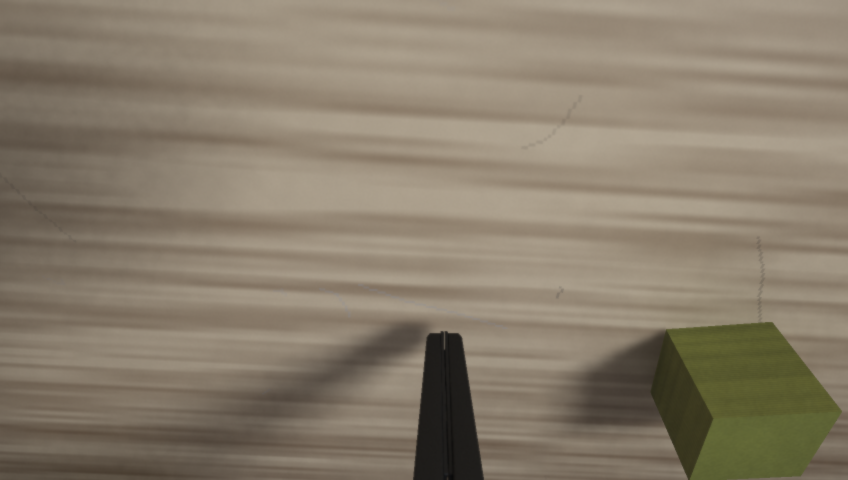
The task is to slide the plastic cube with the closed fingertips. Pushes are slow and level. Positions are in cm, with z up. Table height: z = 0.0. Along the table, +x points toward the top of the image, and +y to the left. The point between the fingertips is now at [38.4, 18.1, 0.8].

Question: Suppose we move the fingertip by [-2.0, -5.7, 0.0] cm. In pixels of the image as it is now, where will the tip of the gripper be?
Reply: [675, 398]

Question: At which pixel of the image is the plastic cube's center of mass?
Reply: [731, 400]

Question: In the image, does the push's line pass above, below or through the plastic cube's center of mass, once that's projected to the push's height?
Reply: Below it

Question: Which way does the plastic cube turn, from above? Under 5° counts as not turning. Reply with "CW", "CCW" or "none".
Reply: CCW
